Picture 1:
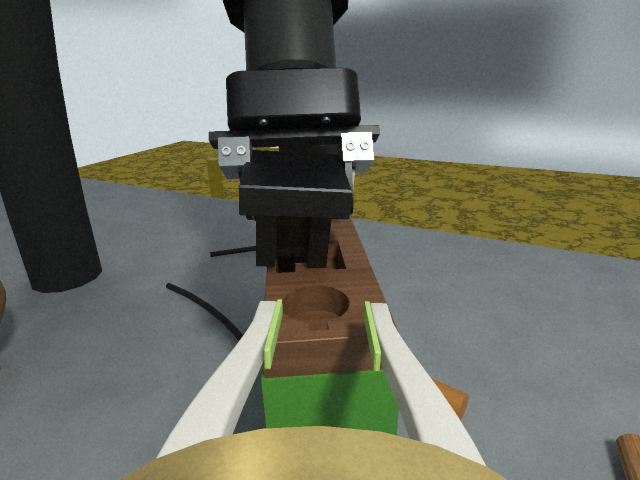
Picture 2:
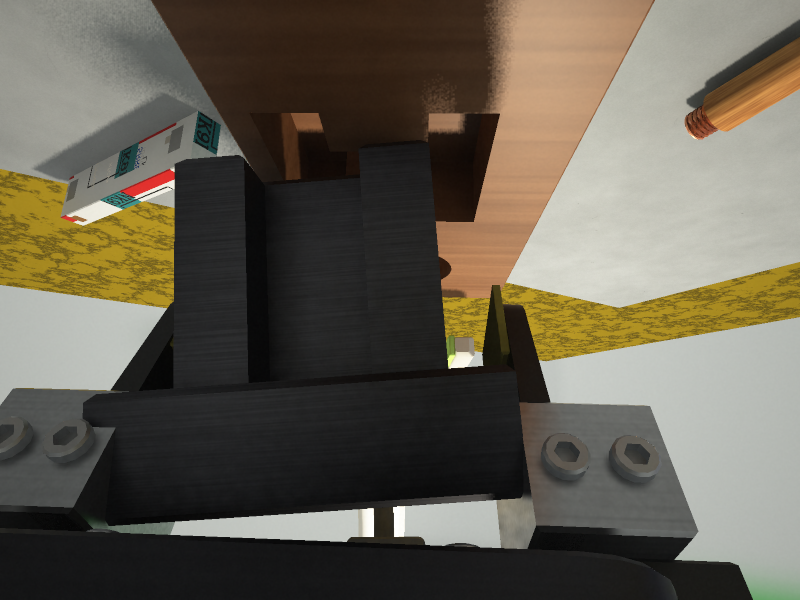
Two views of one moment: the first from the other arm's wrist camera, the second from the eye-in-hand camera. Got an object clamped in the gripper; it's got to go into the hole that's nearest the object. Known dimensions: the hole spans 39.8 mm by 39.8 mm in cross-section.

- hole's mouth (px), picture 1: x=309, y=255
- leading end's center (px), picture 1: x=290, y=250
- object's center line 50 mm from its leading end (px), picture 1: x=294, y=171
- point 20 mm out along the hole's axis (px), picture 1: x=308, y=225
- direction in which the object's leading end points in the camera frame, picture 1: [-0.08, 0.86, 0.50]
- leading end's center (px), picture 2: x=323, y=194
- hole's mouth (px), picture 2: x=382, y=177
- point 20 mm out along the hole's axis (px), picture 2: x=377, y=274
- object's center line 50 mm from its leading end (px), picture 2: x=336, y=462
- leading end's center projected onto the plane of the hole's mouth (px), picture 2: x=325, y=175
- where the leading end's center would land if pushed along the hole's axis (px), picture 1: x=291, y=256
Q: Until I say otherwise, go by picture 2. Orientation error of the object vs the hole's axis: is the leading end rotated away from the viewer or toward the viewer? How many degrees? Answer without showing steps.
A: toward, 5°
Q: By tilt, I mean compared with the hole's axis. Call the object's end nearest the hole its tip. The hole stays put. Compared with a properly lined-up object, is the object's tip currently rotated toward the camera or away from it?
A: The tip is rotated 5° toward the camera.
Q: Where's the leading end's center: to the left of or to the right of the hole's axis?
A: left
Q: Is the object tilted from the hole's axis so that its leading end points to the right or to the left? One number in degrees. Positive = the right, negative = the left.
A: -7
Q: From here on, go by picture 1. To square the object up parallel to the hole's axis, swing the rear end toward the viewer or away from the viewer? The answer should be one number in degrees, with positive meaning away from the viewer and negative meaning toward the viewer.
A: 6
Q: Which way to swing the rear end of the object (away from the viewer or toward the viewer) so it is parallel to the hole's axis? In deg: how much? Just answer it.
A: away, 6°
